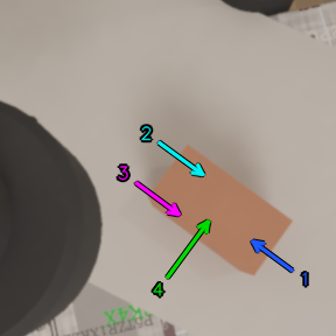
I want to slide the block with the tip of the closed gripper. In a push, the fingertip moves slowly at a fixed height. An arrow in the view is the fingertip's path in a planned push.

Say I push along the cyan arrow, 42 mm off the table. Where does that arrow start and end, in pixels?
From (159, 142) to (202, 174)

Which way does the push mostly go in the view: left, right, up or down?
right

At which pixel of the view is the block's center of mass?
(215, 212)

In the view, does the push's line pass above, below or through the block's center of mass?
Above it

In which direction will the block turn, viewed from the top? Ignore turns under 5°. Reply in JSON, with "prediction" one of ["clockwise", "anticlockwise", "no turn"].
{"prediction": "clockwise"}
